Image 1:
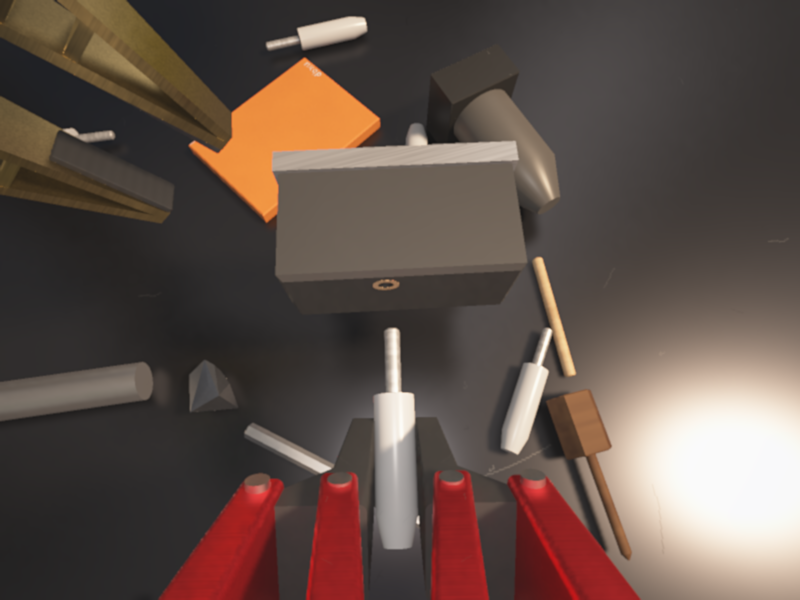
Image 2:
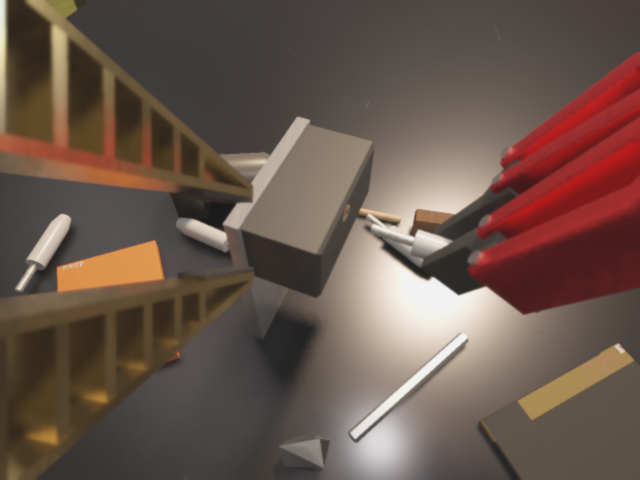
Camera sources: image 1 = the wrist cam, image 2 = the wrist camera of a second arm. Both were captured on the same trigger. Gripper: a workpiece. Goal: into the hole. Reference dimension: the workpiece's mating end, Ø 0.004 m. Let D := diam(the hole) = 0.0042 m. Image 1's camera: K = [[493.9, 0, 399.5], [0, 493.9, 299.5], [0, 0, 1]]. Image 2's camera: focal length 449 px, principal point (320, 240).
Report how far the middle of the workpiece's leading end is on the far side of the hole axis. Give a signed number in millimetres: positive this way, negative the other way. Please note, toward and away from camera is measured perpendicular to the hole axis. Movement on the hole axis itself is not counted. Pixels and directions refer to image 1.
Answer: 6
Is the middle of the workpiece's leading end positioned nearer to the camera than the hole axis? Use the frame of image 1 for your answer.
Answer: No
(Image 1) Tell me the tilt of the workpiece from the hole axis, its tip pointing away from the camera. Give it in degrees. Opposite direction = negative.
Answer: 0
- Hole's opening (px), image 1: (385, 285)
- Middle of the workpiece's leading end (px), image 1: (391, 329)
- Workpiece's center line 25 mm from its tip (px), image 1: (394, 423)
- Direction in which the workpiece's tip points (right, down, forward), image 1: [-0.03, -0.94, 0.33]
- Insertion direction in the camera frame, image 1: [-0.06, -0.94, 0.33]
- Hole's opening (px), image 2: (346, 212)
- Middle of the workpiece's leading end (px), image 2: (371, 228)
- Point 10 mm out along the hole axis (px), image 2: (370, 220)
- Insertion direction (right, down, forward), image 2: [-0.93, -0.30, 0.22]
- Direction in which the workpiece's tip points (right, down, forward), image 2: [-0.92, -0.32, 0.24]
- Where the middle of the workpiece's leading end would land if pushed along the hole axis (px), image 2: (346, 220)
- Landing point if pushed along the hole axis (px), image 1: (389, 292)
